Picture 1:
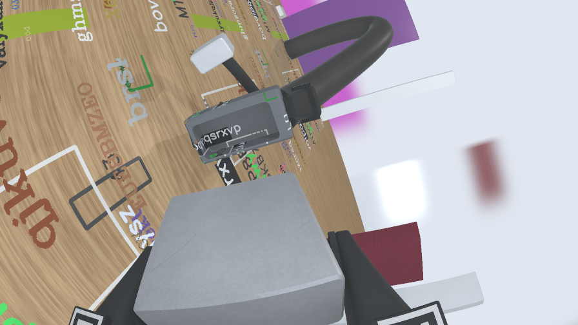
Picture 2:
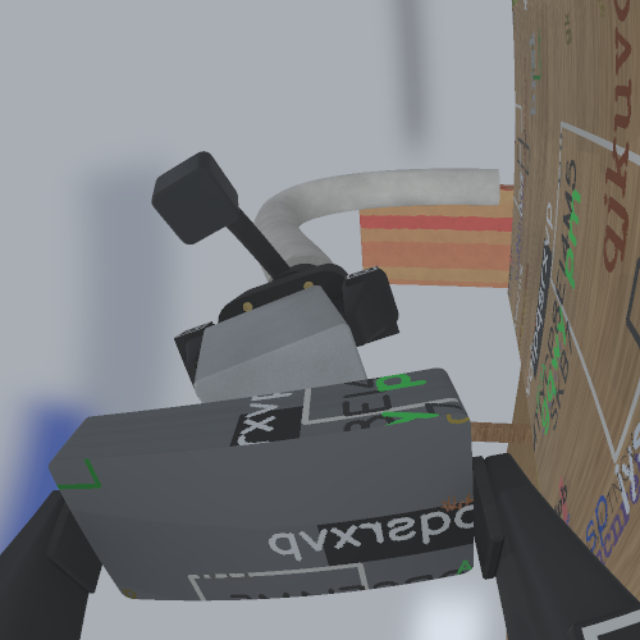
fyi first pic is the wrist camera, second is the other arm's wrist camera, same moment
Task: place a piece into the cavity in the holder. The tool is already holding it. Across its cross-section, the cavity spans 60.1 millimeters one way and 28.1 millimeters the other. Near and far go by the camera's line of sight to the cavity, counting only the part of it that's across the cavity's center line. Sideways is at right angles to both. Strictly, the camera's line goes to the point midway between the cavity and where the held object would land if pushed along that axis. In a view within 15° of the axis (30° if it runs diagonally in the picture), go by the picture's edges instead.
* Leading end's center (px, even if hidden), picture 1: [236, 208]
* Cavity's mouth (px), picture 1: [234, 132]
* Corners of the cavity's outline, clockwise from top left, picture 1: [190, 127], [268, 100], [280, 137], [206, 160]
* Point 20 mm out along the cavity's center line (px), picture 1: [228, 143]
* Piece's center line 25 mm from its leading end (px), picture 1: [237, 245]
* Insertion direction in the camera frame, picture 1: [-0.01, -0.47, 0.89]
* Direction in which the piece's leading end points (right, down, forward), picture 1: [-0.19, -0.40, 0.90]
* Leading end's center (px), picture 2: [282, 385]
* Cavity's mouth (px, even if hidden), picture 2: [282, 476]
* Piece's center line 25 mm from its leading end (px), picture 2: [276, 359]
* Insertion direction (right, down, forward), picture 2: [0.02, 0.33, -0.94]
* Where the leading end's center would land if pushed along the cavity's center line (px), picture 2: [253, 529]
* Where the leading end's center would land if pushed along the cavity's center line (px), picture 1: [254, 145]
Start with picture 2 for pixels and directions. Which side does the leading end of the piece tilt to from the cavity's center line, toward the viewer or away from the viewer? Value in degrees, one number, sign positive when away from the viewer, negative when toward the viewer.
-3.9
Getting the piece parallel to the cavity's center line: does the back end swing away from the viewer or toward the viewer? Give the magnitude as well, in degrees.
3.9 deg toward
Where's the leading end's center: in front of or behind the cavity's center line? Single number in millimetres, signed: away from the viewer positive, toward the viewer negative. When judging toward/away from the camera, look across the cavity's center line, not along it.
17.0
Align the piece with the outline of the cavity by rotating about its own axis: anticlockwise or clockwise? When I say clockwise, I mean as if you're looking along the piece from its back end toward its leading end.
Anticlockwise
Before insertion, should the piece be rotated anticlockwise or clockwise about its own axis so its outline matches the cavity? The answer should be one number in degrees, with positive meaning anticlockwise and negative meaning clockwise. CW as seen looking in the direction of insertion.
8.9
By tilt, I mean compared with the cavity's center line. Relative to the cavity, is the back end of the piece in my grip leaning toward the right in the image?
No
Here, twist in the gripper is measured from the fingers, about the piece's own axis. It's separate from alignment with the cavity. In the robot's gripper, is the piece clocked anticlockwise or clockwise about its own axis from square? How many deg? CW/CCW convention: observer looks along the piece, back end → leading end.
0.1 deg anticlockwise
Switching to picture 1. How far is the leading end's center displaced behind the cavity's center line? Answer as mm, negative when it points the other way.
3.7
